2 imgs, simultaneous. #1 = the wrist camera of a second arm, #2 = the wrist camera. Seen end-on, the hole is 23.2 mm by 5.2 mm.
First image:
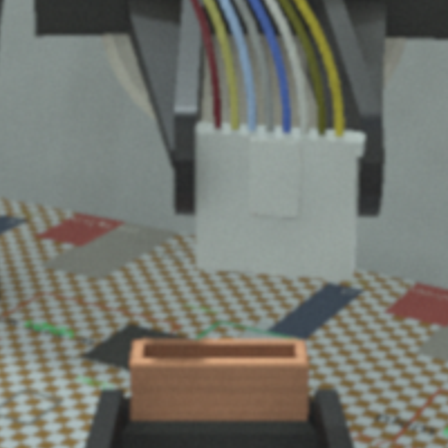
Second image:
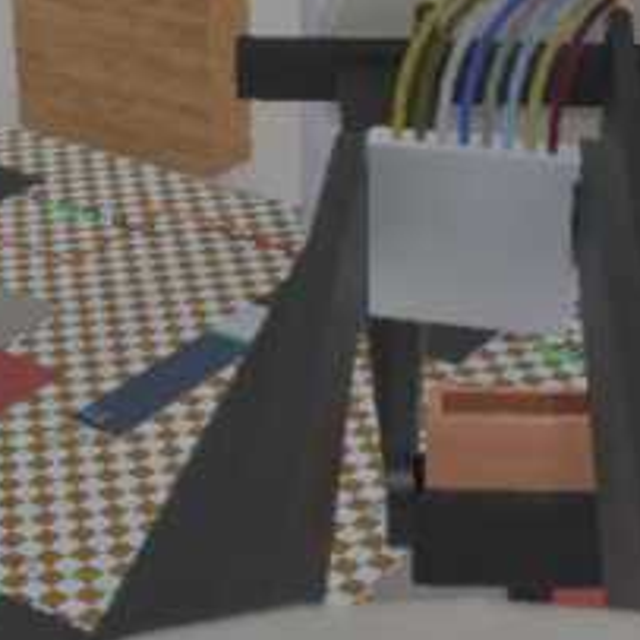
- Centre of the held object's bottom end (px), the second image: [470, 317]

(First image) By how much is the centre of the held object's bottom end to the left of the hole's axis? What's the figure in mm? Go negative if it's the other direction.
-8.3
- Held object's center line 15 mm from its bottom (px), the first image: [277, 174]
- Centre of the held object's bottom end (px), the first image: [275, 269]
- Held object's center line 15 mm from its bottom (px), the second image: [473, 198]
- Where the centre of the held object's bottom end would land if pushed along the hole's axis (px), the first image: [274, 345]
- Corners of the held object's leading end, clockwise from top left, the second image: [379, 297], [572, 319], [565, 338], [368, 316]
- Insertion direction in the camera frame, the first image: [0.00, 0.87, 0.50]

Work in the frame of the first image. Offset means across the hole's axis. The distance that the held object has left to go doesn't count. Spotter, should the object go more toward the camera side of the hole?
Yes

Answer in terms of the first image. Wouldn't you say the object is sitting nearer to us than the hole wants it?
No

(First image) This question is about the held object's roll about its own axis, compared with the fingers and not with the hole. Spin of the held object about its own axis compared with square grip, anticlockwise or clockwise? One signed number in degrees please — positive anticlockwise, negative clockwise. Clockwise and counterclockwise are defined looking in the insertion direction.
-11
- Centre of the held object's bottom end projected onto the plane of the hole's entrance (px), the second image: [468, 410]
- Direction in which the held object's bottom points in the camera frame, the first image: [0.00, 0.87, 0.50]
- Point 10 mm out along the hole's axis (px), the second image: [541, 329]
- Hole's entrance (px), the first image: [219, 350]
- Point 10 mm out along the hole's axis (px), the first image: [219, 290]
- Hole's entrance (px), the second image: [538, 403]

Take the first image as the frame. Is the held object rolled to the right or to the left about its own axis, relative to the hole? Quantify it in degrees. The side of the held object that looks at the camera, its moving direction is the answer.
Left, 11 degrees
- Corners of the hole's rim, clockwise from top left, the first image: [143, 343], [295, 343], [297, 358], [141, 358]

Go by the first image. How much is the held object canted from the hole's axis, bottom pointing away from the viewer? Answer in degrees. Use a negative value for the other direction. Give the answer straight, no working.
0
